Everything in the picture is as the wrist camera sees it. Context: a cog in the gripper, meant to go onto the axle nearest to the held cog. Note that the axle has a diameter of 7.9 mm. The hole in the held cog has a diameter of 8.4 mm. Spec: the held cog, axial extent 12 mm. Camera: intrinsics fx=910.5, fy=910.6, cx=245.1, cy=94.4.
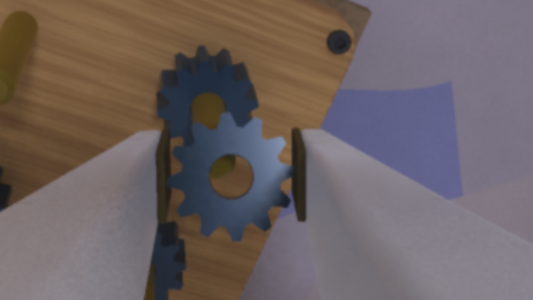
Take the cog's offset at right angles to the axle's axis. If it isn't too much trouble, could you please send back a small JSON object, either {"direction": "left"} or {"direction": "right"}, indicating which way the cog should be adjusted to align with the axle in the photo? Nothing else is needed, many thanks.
{"direction": "left"}

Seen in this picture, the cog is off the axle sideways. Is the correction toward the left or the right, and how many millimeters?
Toward the left, 2 mm

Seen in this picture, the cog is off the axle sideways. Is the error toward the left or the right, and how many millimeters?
Toward the right, 2 mm

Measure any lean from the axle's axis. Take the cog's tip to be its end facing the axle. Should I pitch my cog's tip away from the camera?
No.

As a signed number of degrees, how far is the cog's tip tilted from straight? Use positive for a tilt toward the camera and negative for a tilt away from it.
-26°
